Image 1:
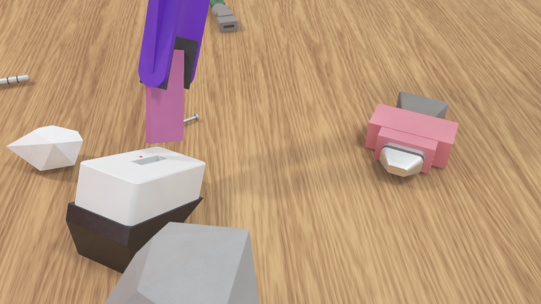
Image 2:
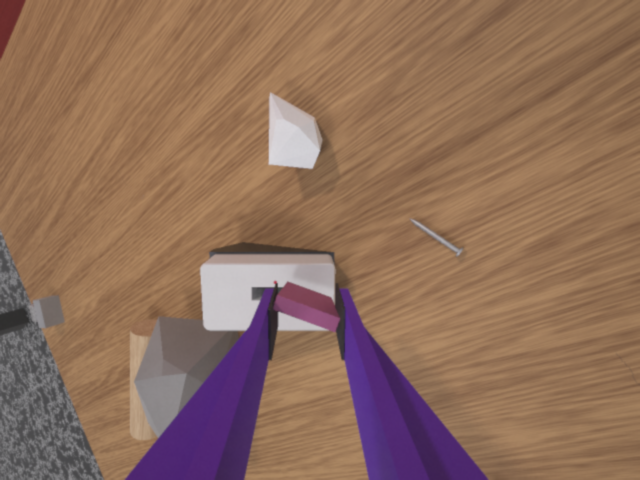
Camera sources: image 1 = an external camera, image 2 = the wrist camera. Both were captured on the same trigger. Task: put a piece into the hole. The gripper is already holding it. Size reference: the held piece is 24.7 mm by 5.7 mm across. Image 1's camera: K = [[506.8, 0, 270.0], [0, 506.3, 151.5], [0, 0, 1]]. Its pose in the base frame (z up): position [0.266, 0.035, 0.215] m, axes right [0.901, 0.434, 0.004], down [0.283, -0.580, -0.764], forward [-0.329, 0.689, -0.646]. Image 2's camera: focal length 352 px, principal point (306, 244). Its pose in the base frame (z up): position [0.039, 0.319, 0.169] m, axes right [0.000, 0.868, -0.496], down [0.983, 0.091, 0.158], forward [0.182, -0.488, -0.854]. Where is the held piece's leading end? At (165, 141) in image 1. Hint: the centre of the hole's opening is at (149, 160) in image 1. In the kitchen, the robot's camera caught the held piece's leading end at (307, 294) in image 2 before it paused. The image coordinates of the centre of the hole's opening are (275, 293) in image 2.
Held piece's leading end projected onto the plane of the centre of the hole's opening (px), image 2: (307, 288)

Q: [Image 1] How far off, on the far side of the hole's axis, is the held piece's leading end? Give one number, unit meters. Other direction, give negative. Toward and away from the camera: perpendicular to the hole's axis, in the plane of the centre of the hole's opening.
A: 0.0165

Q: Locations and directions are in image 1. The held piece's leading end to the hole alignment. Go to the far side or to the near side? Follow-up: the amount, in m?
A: 0.0165 m to the near side

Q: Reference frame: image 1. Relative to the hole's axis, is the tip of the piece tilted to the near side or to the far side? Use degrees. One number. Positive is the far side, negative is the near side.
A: -6

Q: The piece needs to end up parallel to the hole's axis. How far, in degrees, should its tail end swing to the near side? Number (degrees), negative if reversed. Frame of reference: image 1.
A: 6
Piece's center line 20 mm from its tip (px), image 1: (165, 109)
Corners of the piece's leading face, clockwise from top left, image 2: (287, 281), (331, 297), (327, 307), (283, 291)
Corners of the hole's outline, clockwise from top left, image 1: (130, 161), (157, 155), (167, 158), (141, 165)
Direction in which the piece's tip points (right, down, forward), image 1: [-0.03, 0.99, 0.16]
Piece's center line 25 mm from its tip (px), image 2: (307, 300)

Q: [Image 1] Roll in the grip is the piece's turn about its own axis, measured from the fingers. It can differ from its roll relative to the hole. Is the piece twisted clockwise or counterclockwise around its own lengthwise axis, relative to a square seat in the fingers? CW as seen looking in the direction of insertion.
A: Clockwise

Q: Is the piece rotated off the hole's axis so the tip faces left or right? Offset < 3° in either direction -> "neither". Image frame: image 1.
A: Right

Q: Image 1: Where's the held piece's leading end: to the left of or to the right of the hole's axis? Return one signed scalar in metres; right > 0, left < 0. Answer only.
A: 0.0071

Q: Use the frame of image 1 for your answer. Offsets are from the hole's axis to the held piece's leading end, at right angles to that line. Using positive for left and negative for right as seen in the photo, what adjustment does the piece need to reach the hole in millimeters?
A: +7.1 mm
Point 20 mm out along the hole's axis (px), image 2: (272, 306)
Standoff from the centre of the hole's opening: 0.0089 m

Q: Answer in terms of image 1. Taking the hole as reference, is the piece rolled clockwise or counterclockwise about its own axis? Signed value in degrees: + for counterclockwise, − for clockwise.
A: -20

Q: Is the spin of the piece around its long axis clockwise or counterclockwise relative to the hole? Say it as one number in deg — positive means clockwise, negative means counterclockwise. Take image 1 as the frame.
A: 20
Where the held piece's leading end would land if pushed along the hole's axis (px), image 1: (162, 154)
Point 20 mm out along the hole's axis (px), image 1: (155, 128)
